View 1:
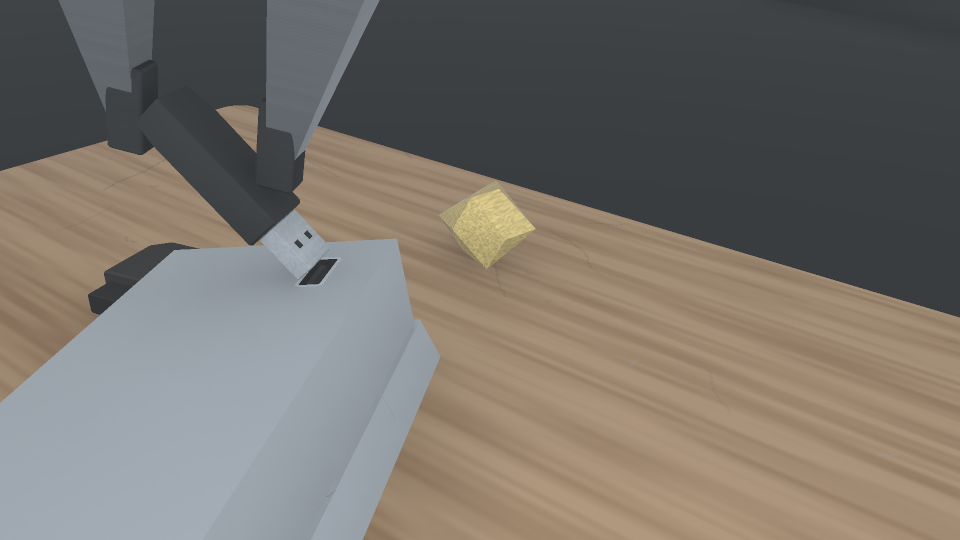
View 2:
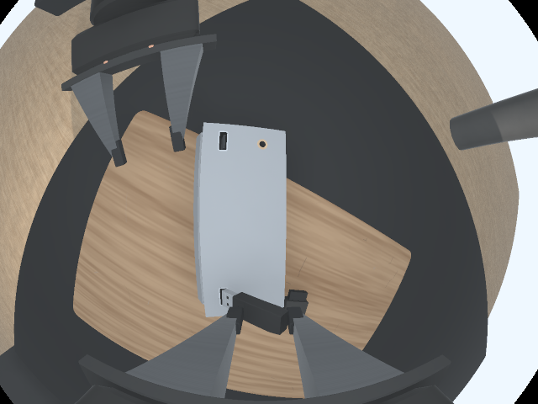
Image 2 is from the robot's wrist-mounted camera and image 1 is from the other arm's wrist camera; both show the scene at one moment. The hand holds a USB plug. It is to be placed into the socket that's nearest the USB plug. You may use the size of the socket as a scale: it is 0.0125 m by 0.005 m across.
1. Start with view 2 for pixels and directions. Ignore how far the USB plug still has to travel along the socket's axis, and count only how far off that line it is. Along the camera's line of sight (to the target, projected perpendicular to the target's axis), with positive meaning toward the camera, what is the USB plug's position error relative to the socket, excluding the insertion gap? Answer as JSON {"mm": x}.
{"mm": 0.9}
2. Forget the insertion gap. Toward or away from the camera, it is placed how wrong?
Too much toward the camera
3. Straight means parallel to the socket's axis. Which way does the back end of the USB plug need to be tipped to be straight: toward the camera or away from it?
The back end needs to be tipped toward the camera.
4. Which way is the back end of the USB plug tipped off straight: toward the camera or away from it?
The back end is tipped away from the camera.
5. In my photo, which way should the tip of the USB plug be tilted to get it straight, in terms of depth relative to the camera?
Away from the camera
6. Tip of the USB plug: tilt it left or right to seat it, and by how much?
Right by 32.8°
